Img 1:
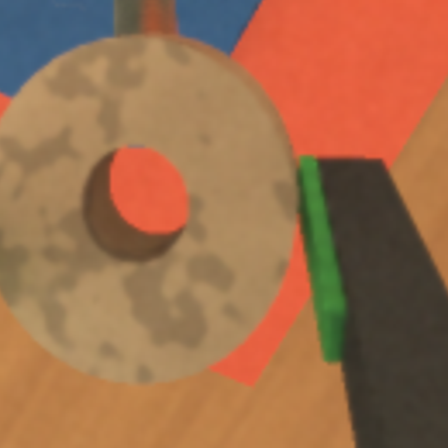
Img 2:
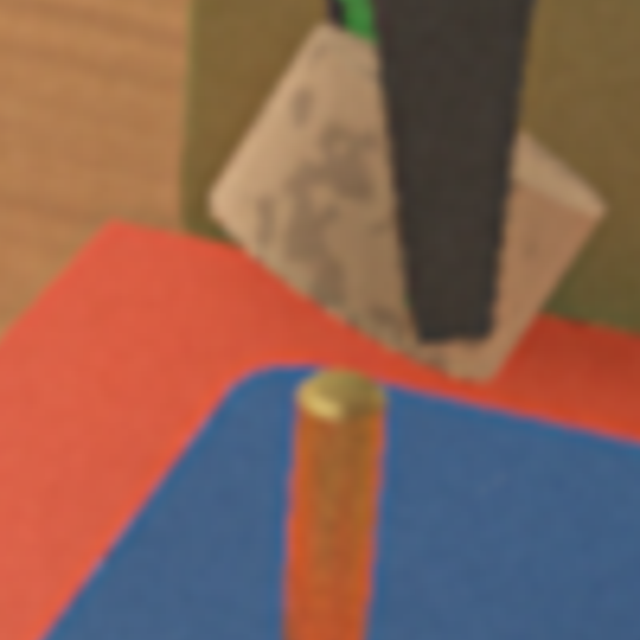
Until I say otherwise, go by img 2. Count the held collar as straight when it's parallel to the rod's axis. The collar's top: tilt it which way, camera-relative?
Toward the camera.
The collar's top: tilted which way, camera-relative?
Away from the camera.
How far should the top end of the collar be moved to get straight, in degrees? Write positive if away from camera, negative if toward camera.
-16°
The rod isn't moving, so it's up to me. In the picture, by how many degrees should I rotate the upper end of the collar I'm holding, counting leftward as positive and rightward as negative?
28°
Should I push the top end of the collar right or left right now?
Left
